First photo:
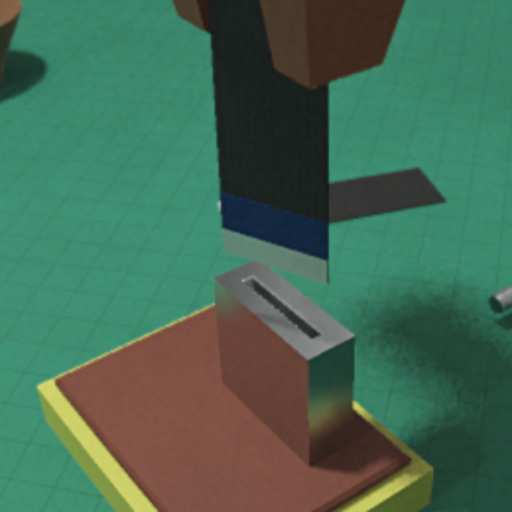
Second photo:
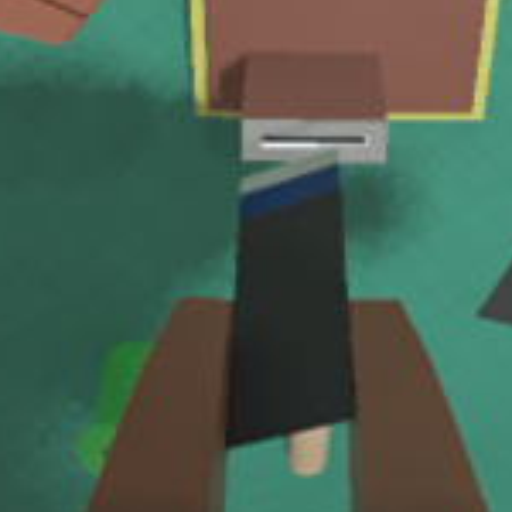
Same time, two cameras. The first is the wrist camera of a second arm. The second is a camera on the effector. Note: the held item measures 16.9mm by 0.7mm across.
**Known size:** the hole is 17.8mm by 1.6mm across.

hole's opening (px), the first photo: (281, 305)
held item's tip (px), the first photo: (275, 266)
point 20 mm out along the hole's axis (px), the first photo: (277, 194)
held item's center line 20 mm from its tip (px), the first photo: (270, 141)
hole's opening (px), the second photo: (314, 141)
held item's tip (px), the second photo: (290, 164)
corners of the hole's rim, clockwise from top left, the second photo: (262, 136), (366, 138), (365, 145), (263, 144)
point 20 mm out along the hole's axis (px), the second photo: (316, 216)
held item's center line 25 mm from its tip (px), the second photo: (288, 273)
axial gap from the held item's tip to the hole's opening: 11.5 mm
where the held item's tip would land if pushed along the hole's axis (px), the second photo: (290, 123)
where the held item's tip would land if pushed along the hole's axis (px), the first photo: (277, 328)
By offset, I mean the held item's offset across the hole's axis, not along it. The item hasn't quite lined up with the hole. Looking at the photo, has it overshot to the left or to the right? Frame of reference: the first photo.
It has overshot to the left.
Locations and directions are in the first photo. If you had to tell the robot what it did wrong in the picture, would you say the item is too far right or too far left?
I'd say it's too far left.
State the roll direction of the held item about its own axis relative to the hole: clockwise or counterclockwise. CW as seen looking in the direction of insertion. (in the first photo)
counterclockwise
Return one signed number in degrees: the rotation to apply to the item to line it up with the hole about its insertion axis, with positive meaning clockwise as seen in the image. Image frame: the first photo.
24
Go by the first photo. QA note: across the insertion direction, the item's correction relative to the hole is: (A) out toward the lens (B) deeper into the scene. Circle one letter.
B
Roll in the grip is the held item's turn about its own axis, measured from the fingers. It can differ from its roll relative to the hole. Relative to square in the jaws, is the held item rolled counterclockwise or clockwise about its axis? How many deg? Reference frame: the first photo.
24° counterclockwise
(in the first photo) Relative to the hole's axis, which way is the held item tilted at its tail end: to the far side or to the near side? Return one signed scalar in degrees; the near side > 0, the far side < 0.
0
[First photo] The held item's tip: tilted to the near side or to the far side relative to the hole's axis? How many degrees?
0°
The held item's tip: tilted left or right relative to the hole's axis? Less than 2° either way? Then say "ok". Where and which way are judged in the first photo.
ok
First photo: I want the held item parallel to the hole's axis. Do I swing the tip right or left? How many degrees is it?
0°
